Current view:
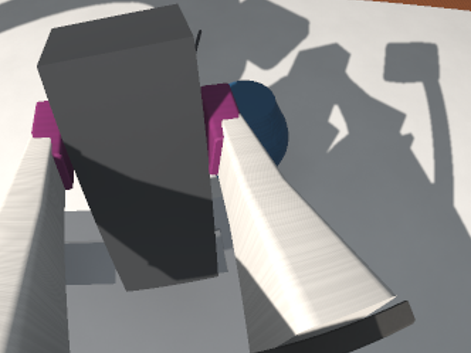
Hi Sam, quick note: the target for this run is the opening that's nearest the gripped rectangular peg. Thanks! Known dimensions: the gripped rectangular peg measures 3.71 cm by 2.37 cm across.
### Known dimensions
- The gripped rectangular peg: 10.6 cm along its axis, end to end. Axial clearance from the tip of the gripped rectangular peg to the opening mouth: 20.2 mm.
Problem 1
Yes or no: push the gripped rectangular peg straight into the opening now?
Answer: No. Tilt the gripped rectangular peg's rear end 4° right and 9° toward the camera, pivoting on its bottom. Roll it 2° clockwise, as seen from its rear end. Shift the gripped rectangular peg 7 mm right and 12 mm away from the camera. Then guide it straight in.

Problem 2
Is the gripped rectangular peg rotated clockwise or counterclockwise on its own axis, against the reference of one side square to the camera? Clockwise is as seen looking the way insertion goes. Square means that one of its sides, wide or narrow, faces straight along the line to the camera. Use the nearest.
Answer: clockwise

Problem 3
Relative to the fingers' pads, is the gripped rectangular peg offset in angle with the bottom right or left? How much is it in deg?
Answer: right, 6°
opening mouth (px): [184, 254]
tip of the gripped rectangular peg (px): [169, 262]
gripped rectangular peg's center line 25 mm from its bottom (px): [160, 228]
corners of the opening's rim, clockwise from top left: [143, 237], [220, 228], [228, 271], [146, 281]
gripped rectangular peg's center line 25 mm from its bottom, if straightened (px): [166, 236]
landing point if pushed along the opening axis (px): [170, 278]
